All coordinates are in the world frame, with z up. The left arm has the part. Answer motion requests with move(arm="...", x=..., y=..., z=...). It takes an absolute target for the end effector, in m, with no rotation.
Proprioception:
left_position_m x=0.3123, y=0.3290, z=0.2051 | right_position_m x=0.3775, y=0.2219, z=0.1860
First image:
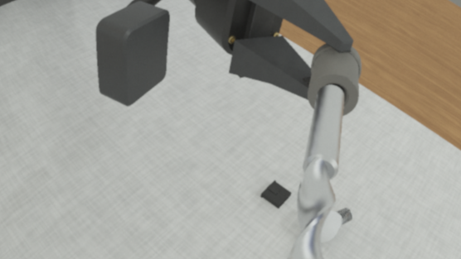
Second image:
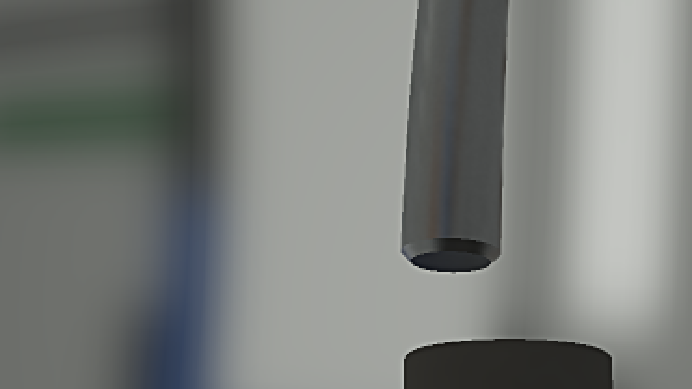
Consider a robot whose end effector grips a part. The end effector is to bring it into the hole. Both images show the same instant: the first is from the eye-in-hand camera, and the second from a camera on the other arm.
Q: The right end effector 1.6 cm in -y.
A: move(arm="right", x=0.3775, y=0.2059, z=0.1860)
